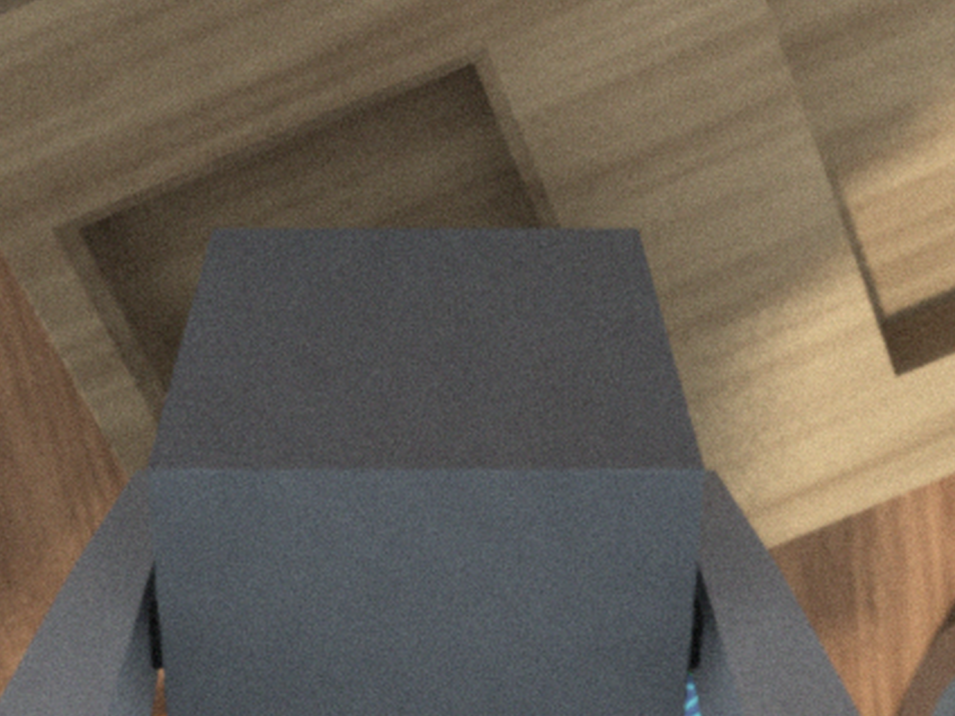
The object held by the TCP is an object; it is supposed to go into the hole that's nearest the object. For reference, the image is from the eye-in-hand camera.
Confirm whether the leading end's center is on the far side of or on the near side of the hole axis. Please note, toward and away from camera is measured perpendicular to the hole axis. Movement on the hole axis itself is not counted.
far side

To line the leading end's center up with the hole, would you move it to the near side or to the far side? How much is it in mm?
5 mm to the near side

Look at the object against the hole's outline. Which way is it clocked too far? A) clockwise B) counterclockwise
A

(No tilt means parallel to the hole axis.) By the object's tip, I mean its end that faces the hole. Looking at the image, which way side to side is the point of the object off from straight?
Right

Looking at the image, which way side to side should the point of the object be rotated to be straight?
Left

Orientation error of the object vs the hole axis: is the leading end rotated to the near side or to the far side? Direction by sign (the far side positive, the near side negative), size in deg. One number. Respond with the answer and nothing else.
-3

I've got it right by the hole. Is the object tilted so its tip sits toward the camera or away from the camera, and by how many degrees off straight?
Tip toward the camera, 3°

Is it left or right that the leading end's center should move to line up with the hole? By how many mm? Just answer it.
6 mm left

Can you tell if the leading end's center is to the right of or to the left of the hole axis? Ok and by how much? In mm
6 mm right

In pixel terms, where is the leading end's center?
(425, 407)

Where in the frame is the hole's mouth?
(359, 329)

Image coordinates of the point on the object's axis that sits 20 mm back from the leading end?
(425, 524)

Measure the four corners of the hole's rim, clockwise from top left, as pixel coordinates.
(74, 236), (475, 68), (622, 416), (253, 568)

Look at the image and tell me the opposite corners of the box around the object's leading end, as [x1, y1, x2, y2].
[213, 227, 638, 570]

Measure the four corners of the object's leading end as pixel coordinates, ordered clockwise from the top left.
(213, 227), (638, 227), (618, 570), (232, 570)

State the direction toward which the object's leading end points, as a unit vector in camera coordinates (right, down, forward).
[0.00, -0.36, 0.93]

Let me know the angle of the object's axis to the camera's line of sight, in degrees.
35

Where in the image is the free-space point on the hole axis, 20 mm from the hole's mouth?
(370, 420)

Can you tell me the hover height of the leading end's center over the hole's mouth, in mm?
10

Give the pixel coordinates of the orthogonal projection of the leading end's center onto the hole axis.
(364, 374)

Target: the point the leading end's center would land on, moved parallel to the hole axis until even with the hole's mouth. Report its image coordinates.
(416, 361)

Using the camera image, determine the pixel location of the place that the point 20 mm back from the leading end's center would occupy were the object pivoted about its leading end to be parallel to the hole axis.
(445, 512)
